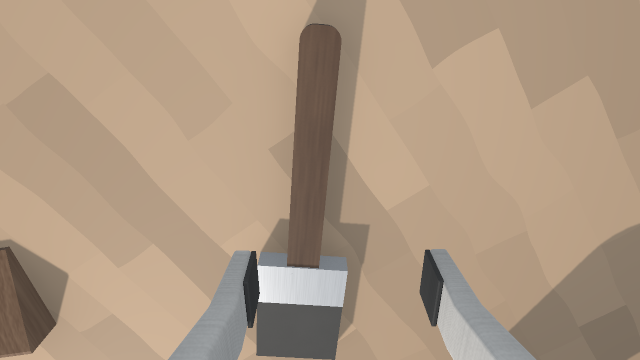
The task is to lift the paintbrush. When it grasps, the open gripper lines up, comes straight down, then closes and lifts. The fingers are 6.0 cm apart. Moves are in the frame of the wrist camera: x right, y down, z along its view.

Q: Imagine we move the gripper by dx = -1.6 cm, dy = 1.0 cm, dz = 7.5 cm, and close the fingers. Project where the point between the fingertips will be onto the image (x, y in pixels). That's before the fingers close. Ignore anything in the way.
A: [305, 256]

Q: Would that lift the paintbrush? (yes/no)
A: yes

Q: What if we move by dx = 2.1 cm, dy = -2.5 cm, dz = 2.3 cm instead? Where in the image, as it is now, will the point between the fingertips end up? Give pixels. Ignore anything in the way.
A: [386, 200]

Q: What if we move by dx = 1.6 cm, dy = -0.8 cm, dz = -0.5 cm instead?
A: [385, 251]

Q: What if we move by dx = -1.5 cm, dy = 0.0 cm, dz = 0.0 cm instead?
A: [300, 271]

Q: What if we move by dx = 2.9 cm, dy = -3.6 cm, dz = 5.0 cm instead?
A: [392, 174]
